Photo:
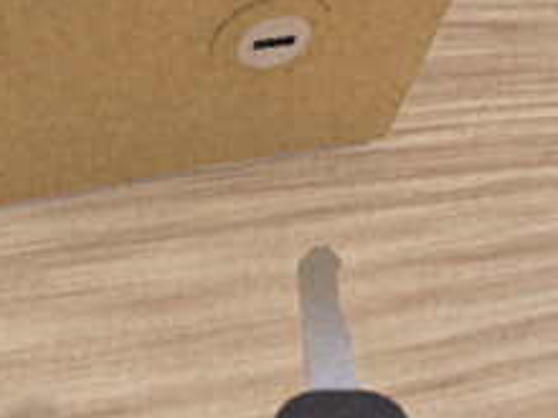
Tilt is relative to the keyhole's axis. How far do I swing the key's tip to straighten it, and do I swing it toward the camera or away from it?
18°, toward the camera
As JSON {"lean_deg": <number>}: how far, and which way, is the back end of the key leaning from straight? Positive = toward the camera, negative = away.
{"lean_deg": 18}
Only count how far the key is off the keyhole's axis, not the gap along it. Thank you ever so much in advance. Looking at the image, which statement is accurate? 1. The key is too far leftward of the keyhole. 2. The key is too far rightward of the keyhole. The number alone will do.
1
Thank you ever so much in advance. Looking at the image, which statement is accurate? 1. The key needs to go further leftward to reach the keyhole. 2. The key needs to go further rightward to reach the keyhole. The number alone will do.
2
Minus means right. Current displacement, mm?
5.0 mm
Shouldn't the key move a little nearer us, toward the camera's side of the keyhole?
No
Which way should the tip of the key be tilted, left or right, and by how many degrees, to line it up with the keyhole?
Left, 9 degrees
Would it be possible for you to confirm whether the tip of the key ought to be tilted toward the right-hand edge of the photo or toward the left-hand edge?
It ought to be tilted toward the left-hand edge.
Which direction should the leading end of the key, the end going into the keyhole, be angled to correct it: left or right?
left
